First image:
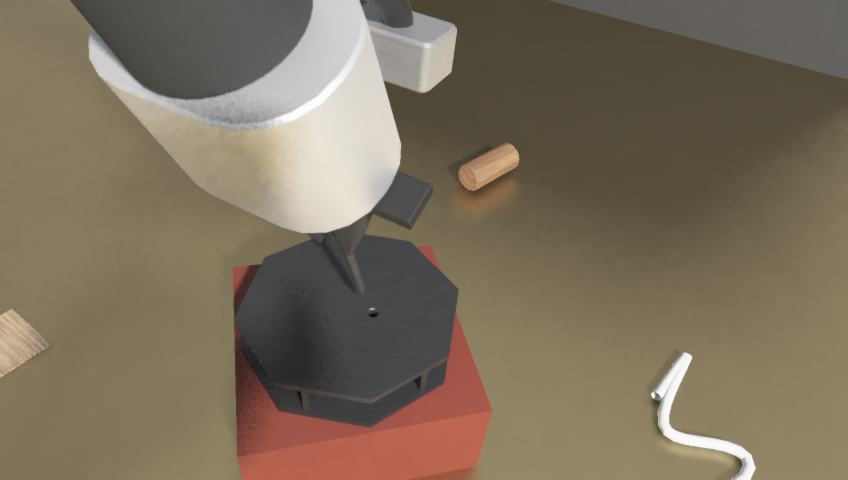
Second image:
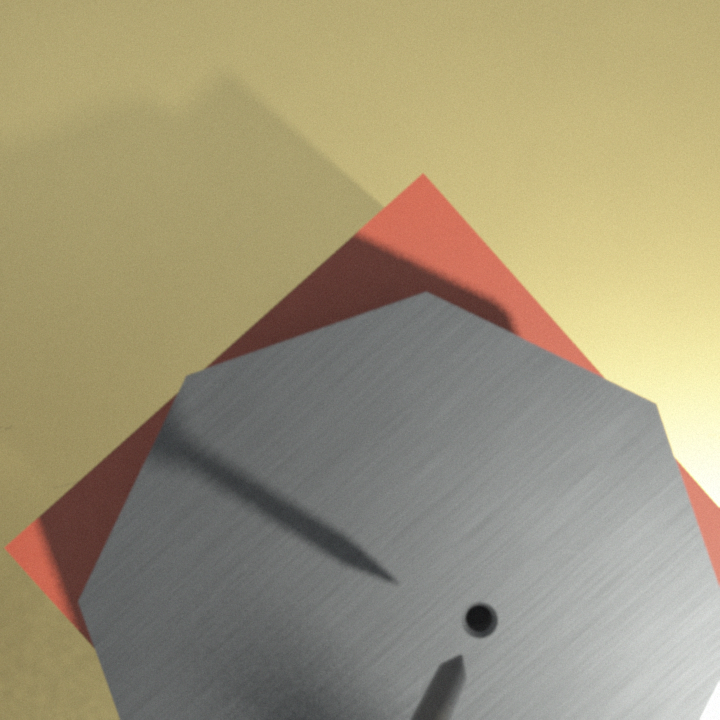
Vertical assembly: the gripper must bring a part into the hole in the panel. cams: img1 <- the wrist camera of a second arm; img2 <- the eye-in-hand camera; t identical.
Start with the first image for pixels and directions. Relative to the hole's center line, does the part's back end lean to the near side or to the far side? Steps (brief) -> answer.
Tip at (363, 297)
20 mm back along its center line: (352, 265)
If it were straight, that would be at (364, 270)
The difference has a component of 5.9 px to the far side
At about 1.43 px/mm, that's 5.9 / 1.43 = 4.1 mm
Its back end leans asin(4.1 / 20) = 12° that way, so its tip points to the near side
Answer: far side
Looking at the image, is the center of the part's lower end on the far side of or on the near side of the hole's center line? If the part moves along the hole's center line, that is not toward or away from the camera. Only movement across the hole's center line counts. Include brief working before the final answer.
The first image: tip at (363, 297), hole at (373, 312)
The second image: tip at (460, 656), hole at (479, 620)
Let g be the gap along the axis, d the offset away from the first image's camera, and s the offset to the right in the first image
s ≈ -5.0 mm
In the first image it looks 7.5 mm out along the axis: 0.65 g + 0.76 d + 0.01 s = 7.5
In the second image it looks 3.9 mm out along the axis: 0.44 g - 0.89 d - 0.12 s = 3.9
Solving: g = 10.1 mm, d = 1.3 mm
Answer: far side
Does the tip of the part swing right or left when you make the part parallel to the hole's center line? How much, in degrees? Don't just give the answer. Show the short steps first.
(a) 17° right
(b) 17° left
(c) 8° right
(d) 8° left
Tip at (363, 297)
20 mm back along its center line: (352, 265)
If it were straight, that would be at (364, 270)
The difference has a component of 11.6 px left
At about 2.03 px/mm, that's 11.6 / 2.03 = 5.7 mm
Its back end leans asin(5.7 / 20) = 17° that way, so its tip points right
Answer: b
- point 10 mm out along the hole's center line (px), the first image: (373, 299)
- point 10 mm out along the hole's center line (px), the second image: (491, 647)
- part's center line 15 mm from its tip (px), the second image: (438, 703)
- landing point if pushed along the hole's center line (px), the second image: (452, 628)
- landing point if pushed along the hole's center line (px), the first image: (363, 310)
